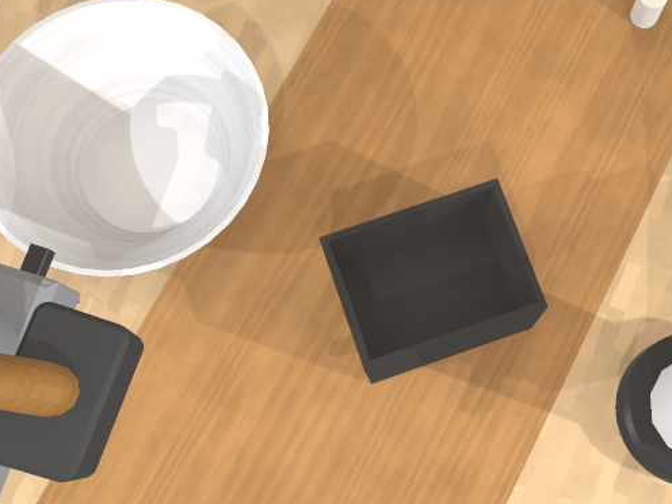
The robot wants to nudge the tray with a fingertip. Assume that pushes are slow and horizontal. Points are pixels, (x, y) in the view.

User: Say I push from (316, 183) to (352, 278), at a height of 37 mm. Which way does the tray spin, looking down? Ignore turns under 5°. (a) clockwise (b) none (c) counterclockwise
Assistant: c
